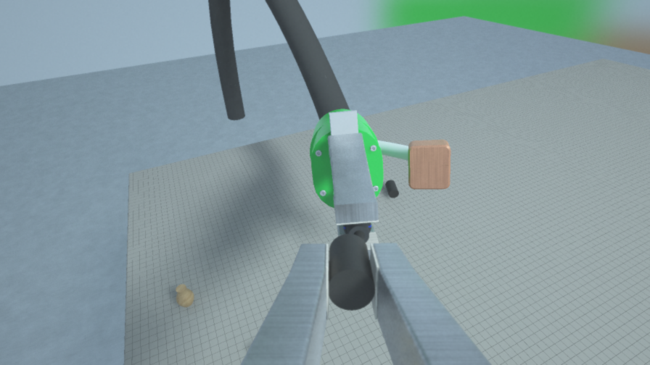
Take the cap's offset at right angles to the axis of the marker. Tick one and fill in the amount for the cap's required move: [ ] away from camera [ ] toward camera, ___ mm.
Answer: Away from camera, 4.6 mm
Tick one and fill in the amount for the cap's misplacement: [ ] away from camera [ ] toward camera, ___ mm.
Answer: Toward camera, 4.6 mm
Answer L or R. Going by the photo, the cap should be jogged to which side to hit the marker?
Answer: R
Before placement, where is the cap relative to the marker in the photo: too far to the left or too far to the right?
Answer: It's too far to the left.
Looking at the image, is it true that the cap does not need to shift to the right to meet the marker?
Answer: No
